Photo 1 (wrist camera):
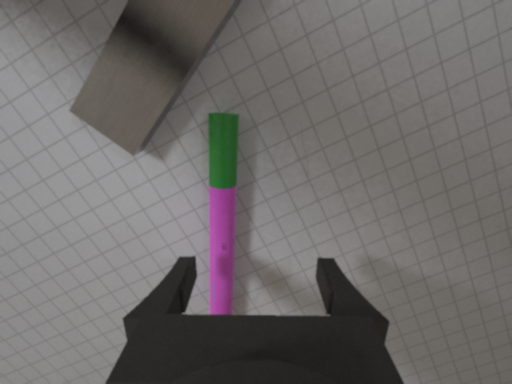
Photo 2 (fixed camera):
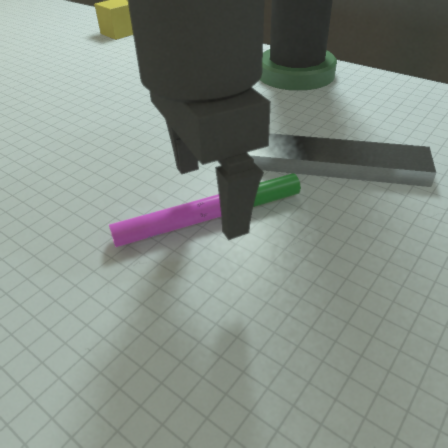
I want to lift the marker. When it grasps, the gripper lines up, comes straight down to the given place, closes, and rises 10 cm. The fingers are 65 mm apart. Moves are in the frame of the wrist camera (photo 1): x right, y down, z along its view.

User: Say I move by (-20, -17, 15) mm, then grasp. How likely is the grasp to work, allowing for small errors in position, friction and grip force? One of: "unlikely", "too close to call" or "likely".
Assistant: unlikely
